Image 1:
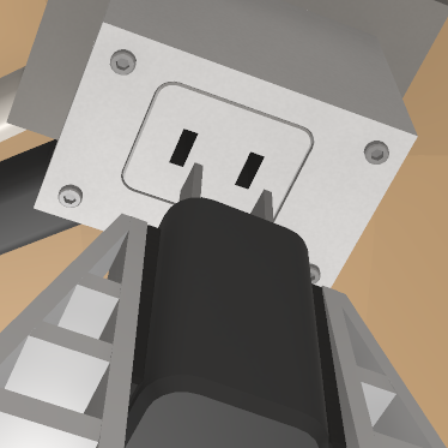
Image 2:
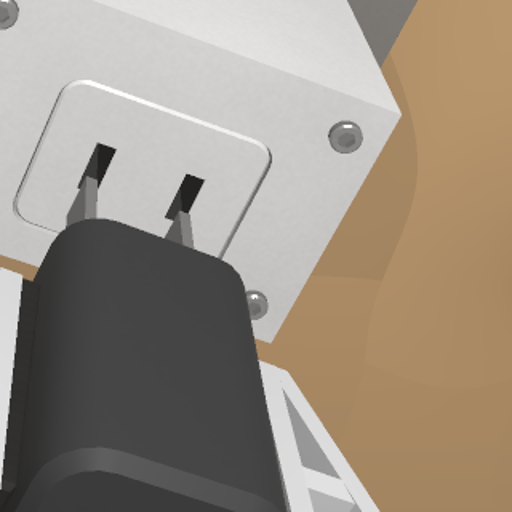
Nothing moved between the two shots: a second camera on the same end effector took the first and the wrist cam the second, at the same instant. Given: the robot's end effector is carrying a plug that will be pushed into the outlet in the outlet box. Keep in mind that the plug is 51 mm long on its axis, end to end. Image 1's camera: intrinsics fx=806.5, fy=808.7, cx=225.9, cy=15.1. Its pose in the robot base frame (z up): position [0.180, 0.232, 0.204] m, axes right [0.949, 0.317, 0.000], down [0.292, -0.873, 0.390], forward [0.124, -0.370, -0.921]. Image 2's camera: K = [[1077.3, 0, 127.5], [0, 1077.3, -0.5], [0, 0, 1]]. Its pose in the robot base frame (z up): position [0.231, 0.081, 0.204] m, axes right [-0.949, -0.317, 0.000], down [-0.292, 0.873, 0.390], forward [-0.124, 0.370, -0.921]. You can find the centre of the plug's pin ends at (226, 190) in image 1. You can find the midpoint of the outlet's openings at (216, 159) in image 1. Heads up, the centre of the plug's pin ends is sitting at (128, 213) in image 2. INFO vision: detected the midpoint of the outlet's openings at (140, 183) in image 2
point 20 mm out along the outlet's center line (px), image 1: (215, 230)
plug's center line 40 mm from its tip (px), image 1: (219, 381)
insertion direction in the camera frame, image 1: [0.00, -0.39, 0.92]
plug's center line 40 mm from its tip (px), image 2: (136, 460)
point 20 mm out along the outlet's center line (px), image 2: (142, 278)
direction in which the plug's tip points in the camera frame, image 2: [-0.02, -0.39, 0.92]
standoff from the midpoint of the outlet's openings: 8.1 mm
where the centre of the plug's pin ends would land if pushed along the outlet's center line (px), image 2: (128, 178)
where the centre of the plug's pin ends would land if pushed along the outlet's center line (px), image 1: (226, 163)
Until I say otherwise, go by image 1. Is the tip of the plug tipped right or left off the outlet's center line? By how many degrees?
right, 1 degree
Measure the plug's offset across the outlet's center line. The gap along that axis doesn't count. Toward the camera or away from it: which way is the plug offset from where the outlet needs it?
Away
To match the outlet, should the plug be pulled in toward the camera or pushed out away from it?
Pulled in
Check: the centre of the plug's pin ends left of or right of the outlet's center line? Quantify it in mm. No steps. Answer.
right, 1.7 mm
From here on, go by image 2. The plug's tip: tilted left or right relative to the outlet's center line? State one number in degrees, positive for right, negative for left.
-1
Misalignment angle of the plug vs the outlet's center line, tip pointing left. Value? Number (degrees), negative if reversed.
1
